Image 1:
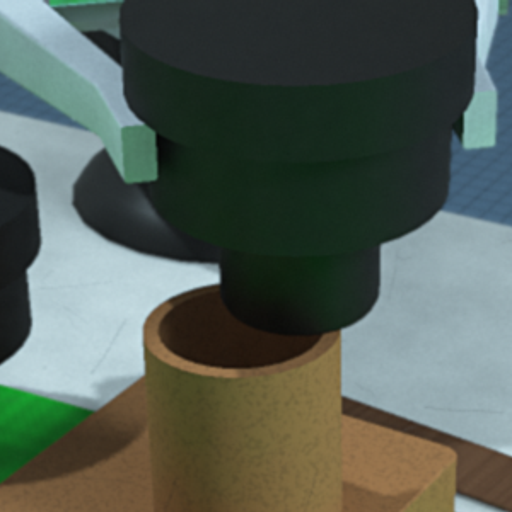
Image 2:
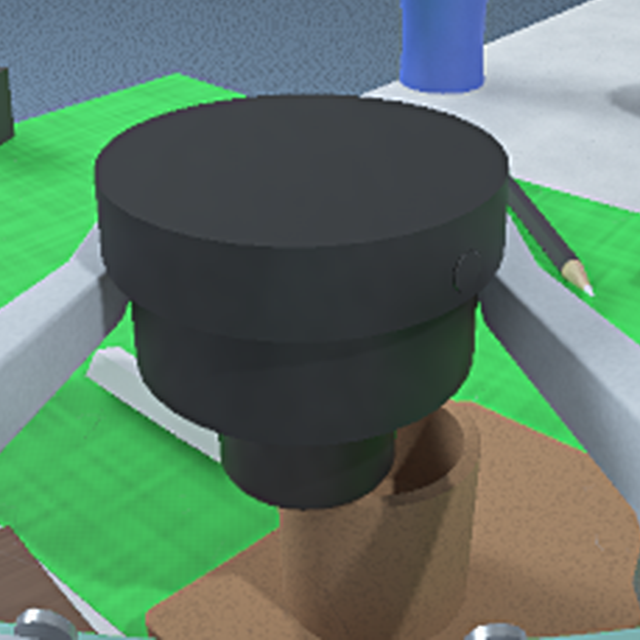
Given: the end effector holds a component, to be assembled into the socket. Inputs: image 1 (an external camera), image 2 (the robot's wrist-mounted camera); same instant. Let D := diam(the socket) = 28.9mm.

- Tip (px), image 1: (299, 296)
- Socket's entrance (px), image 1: (241, 327)
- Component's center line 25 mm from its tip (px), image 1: (299, 169)
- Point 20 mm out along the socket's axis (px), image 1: (237, 223)
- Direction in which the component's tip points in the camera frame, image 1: [0.01, 0.82, 0.57]
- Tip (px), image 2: (307, 457)
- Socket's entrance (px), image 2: (378, 438)
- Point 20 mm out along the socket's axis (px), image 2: (380, 343)
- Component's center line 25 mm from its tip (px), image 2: (304, 330)
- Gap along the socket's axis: 1 mm
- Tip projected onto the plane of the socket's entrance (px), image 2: (308, 463)
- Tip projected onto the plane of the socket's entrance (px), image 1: (299, 302)
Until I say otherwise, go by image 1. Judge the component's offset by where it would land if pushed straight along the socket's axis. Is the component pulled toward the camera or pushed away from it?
pushed
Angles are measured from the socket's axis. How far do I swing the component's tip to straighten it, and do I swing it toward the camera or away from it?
2°, toward the camera
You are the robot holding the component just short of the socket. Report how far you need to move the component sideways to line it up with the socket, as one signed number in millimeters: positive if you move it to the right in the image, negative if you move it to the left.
-10 mm
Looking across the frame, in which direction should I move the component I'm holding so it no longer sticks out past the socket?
To the left.
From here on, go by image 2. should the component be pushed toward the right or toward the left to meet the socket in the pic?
toward the right
